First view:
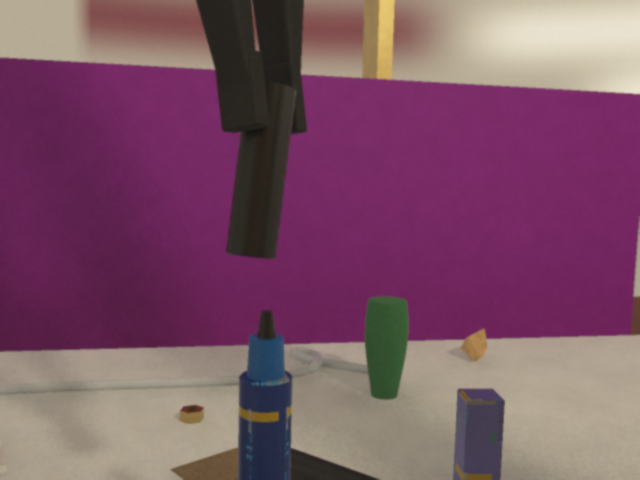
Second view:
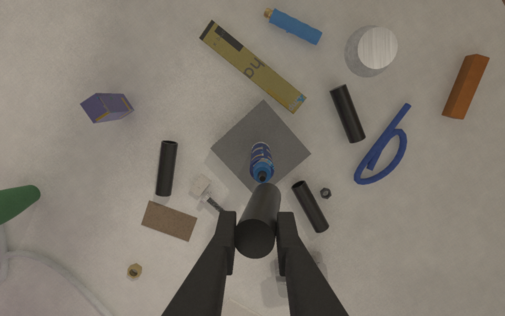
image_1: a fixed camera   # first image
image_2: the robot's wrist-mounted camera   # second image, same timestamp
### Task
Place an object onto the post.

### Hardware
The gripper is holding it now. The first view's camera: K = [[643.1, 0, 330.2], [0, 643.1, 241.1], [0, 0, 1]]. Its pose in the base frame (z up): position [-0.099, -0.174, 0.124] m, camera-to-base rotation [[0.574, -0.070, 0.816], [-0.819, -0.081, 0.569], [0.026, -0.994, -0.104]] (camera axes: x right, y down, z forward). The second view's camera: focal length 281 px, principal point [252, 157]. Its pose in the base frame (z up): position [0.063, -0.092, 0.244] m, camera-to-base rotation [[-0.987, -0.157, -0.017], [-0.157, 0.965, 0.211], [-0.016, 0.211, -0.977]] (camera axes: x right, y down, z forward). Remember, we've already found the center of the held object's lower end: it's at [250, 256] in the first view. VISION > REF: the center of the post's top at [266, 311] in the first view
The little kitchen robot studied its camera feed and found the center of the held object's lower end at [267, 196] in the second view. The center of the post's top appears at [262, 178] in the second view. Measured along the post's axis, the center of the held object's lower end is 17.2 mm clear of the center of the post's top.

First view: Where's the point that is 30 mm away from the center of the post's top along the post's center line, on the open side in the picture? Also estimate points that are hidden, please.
[268, 215]

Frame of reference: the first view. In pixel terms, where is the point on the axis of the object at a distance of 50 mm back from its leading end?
[270, 95]

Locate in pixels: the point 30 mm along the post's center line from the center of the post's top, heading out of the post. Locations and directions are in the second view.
[263, 195]

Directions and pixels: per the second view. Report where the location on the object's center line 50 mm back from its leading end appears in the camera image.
[254, 236]

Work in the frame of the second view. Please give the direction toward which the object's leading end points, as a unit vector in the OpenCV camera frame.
[0.14, -0.16, 0.98]

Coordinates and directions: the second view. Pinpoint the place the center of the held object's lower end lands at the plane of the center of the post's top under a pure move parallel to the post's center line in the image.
[266, 186]

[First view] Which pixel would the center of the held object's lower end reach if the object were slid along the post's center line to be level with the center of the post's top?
[250, 310]

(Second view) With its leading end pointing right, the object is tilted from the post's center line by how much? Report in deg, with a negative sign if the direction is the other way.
7

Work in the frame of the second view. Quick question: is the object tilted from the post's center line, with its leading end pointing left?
No

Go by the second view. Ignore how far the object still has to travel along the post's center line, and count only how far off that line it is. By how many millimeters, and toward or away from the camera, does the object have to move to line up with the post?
5.0 mm toward the camera.

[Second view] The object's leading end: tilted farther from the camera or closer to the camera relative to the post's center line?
Farther

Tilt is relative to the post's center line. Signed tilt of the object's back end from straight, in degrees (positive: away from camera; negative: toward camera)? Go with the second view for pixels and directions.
-3°
